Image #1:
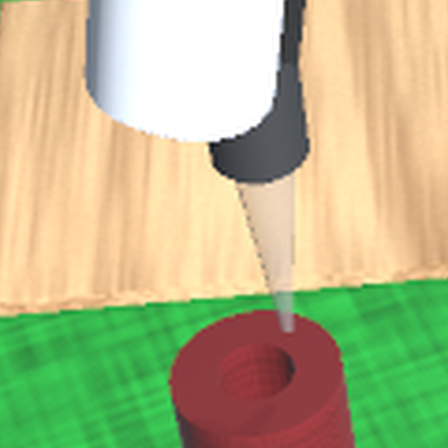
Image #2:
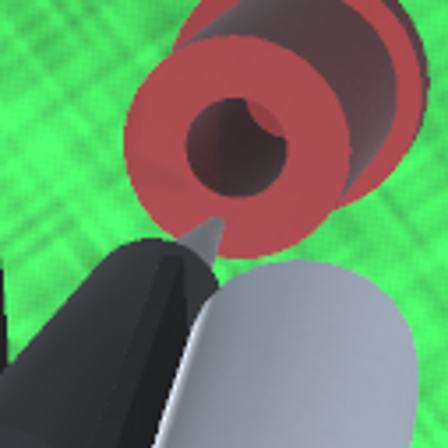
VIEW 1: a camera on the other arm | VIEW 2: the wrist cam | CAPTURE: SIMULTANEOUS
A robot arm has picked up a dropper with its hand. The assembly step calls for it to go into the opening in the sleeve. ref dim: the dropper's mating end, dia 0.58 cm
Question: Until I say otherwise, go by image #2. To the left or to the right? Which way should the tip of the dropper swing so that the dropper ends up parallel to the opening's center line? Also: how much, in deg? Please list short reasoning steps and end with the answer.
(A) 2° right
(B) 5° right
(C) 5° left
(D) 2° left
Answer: Tip at [216, 224]
50 mm back along its center line: [53, 437]
If it were straight, that would be at [22, 436]
The difference has a component of 30.9 px to the right
At about 17.58 px/mm, that's 30.9 / 17.58 = 1.8 mm
Its tail end leans asin(1.8 / 50) = 2° that way, so its tip points to the left
Final answer: A
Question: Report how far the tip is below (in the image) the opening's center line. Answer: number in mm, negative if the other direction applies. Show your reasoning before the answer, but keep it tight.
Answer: Tip at [216, 224], opening at [236, 148]
Gap along the axis ≈ 6.9 mm
Pushed straight in, it lands at [237, 202]
Its miss has a component of 54.0 px toward the bottom of the picture
Scale that way ≈ 13.01 px/mm
Offset = 54.0 / 13.01 = 4.2 mm
Final answer: 4.2
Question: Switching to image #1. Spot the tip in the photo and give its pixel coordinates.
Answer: [287, 328]
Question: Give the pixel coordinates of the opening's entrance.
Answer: [255, 372]
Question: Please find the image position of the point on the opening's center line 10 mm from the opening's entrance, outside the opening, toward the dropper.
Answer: [242, 300]
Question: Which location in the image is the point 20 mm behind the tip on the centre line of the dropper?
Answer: [263, 169]
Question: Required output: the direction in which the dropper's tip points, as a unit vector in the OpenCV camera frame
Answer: [0.06, 0.76, 0.65]
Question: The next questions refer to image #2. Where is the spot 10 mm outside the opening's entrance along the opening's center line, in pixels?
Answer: [206, 177]
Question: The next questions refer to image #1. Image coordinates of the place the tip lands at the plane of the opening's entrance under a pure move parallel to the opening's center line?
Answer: [295, 378]
